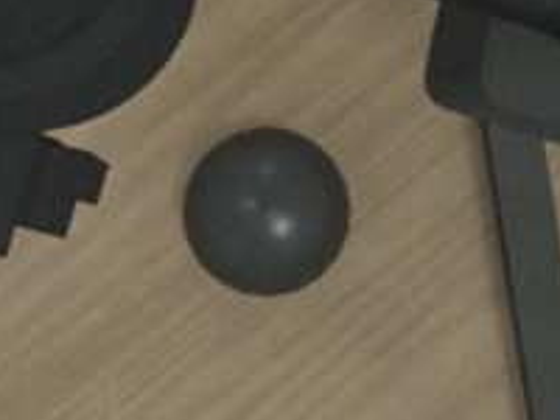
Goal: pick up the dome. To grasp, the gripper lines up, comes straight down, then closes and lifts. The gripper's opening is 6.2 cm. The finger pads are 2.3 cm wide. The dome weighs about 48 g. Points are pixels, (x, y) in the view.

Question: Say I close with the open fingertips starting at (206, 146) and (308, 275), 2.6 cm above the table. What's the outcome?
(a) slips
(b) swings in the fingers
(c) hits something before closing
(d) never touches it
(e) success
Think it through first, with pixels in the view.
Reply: Way in: clear.
The fingers overlap it by 0.8 cm from their tips.
They meet a corner or a slope.
That's too steep for friction to hold.
Answer: a
